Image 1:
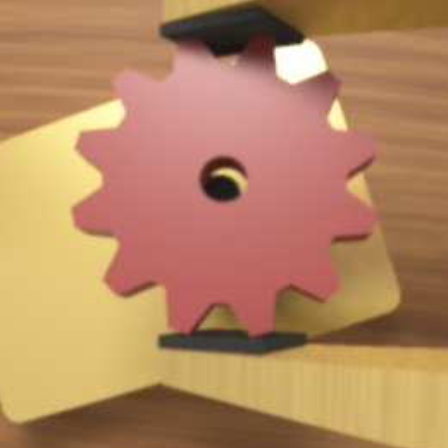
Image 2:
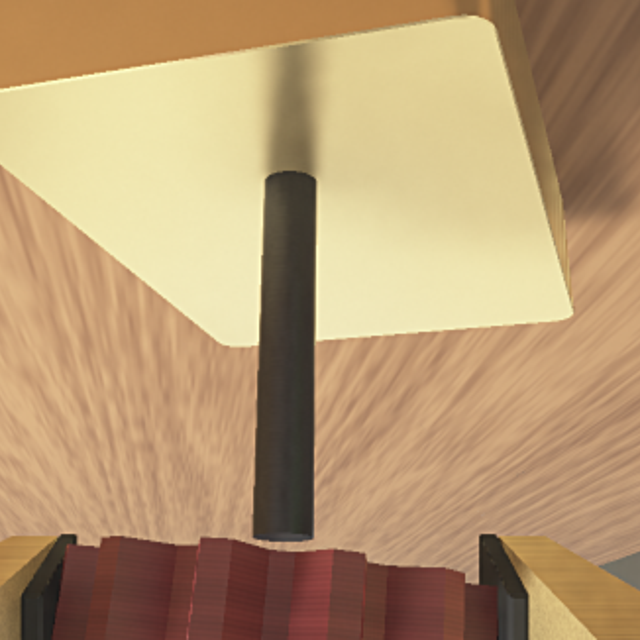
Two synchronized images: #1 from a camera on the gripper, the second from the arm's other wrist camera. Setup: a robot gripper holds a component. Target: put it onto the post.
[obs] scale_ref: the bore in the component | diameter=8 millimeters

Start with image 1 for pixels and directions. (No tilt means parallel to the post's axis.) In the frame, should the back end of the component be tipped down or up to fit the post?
down

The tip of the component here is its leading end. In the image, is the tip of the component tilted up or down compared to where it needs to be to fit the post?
down

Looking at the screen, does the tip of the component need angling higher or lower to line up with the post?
Higher

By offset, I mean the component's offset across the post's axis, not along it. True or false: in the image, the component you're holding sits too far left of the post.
False

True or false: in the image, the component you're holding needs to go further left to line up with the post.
True
